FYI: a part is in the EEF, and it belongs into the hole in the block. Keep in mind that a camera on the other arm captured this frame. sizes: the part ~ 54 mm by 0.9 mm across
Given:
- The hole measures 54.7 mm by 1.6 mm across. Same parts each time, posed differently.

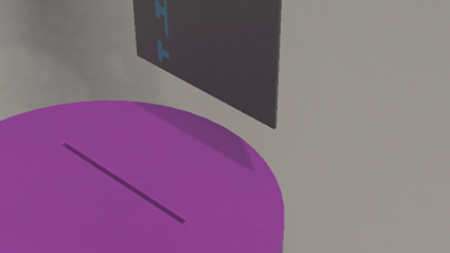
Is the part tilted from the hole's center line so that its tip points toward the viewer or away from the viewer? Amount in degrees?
0°
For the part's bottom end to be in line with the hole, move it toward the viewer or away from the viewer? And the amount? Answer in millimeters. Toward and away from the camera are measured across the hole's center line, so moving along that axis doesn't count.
1.5 mm toward
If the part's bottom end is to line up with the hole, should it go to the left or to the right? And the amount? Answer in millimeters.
25.6 mm left
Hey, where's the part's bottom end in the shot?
[203, 90]
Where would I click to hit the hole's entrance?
[120, 179]
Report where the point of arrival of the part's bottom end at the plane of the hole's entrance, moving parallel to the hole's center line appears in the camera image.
[205, 171]
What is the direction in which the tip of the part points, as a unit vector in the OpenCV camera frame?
[0.03, 0.70, 0.72]

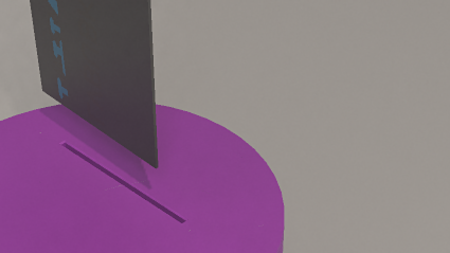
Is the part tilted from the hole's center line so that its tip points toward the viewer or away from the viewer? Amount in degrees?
1° toward
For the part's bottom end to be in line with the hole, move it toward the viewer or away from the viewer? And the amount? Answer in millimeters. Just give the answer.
6.5 mm toward
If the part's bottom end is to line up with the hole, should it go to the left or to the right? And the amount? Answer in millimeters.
5.0 mm right
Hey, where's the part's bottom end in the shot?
[97, 127]
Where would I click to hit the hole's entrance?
[120, 179]
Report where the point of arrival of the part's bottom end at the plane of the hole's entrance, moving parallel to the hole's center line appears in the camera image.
[102, 168]
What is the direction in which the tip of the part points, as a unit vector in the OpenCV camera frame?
[0.01, 0.71, 0.71]

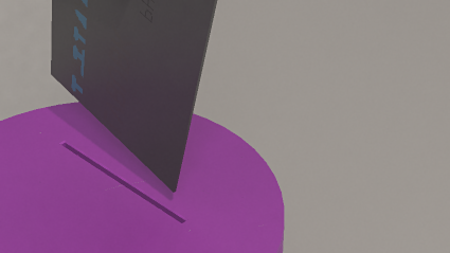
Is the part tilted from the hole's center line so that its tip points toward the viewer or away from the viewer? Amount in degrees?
17° away
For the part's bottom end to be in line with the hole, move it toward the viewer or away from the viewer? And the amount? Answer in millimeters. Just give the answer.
4.1 mm toward
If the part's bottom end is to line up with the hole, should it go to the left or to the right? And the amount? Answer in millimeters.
1.0 mm right
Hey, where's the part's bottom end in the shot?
[111, 131]
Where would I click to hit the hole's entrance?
[120, 179]
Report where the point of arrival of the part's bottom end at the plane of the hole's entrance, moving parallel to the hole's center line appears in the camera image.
[116, 171]
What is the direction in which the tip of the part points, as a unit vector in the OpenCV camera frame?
[-0.14, 0.46, 0.88]

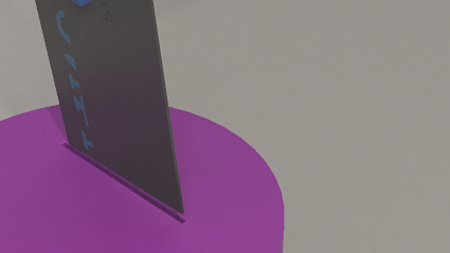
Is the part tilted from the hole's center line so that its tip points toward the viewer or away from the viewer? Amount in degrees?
3° toward
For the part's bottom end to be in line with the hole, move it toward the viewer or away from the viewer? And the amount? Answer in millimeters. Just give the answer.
2.4 mm away
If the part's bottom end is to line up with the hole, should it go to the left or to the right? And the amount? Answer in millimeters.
1.0 mm left
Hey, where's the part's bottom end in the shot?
[123, 177]
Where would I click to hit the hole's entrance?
[120, 179]
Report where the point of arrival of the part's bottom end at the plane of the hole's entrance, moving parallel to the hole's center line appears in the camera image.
[124, 184]
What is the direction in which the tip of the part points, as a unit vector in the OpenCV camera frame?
[0.11, 0.72, 0.68]

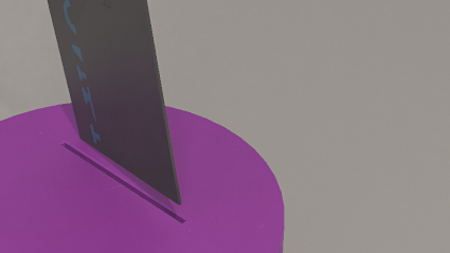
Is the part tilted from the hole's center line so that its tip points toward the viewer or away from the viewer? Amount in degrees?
6° toward
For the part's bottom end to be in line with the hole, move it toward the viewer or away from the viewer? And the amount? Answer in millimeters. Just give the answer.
0.7 mm away
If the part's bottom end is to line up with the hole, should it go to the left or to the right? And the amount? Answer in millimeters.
2.5 mm left
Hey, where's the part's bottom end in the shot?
[127, 169]
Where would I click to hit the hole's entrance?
[120, 179]
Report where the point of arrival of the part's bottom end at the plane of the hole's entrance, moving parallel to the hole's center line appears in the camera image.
[128, 180]
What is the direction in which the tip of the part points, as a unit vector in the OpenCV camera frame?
[0.13, 0.76, 0.64]

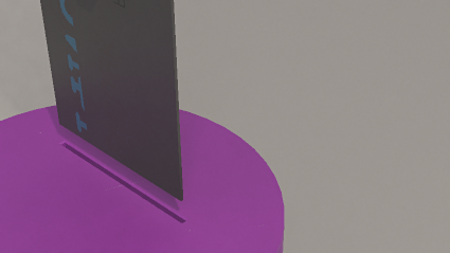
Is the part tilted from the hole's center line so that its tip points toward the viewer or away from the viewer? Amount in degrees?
0°
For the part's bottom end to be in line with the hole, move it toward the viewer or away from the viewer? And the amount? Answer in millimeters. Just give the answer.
0.0 mm
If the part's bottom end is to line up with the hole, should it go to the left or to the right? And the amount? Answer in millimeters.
0.0 mm
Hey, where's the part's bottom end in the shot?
[118, 160]
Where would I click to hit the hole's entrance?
[120, 179]
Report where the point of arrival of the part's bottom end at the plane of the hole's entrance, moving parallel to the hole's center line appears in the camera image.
[120, 179]
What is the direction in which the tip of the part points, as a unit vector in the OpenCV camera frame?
[0.03, 0.70, 0.72]

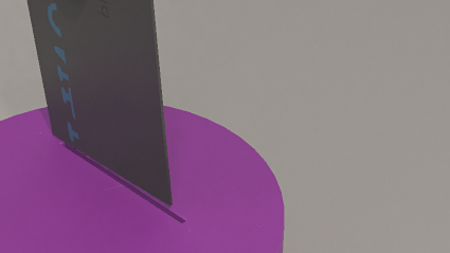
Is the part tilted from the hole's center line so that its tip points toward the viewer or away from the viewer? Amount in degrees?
1° toward
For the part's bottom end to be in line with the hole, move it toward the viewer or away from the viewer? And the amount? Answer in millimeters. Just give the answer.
3.9 mm toward
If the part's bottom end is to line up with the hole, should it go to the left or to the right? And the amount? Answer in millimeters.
2.8 mm right
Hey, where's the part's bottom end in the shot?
[109, 168]
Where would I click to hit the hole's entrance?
[120, 179]
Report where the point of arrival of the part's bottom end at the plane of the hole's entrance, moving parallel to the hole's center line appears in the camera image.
[110, 172]
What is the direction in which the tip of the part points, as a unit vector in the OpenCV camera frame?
[0.06, 0.71, 0.70]

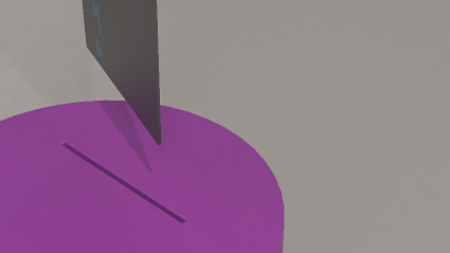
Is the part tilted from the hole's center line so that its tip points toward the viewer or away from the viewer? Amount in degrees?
2° away
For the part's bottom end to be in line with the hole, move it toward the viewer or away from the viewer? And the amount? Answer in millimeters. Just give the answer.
14.3 mm toward
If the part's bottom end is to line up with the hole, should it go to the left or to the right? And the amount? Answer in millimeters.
3.0 mm left
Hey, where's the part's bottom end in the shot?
[121, 93]
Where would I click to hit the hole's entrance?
[120, 179]
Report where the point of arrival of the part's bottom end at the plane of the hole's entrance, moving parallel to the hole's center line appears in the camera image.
[127, 150]
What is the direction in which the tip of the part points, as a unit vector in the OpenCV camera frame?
[0.00, 0.67, 0.75]
